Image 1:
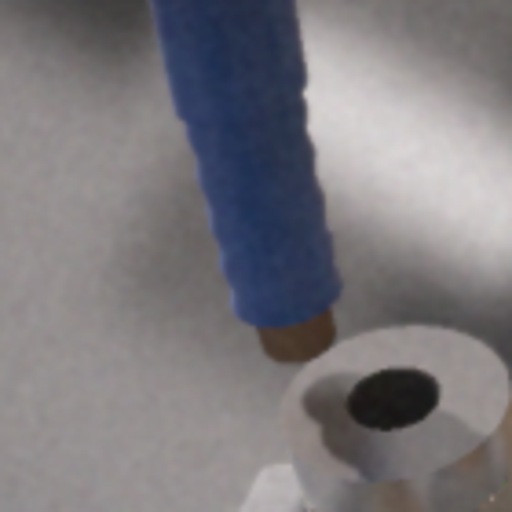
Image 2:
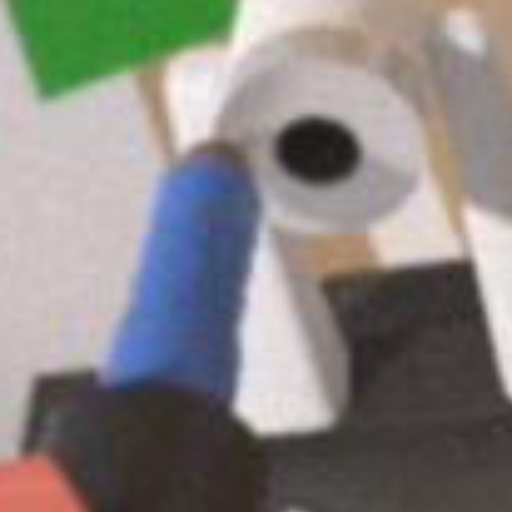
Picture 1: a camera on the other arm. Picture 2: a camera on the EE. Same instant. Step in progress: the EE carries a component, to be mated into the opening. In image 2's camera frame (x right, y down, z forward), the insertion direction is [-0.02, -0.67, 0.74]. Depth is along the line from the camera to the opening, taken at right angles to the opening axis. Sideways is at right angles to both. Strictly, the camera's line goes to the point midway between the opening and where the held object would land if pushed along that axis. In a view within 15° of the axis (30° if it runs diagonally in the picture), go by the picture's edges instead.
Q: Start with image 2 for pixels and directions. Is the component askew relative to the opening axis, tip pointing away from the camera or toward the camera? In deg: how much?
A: 0°

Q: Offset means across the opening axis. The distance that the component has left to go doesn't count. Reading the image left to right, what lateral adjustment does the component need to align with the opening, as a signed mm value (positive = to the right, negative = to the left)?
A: +8.6 mm
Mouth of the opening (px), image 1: (393,397)
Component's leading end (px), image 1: (299,341)
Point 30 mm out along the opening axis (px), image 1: (327,57)
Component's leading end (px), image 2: (216,166)
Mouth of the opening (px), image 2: (317,151)
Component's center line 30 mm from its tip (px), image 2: (163,422)
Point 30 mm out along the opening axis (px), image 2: (285,397)
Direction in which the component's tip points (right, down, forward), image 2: [-0.02, -0.67, 0.74]
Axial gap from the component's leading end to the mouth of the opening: 3.7 mm
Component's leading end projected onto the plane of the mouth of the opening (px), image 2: (222,140)
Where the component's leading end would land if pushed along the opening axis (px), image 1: (309,375)

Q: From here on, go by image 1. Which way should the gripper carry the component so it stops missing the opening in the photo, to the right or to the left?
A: It should carry it to the right.
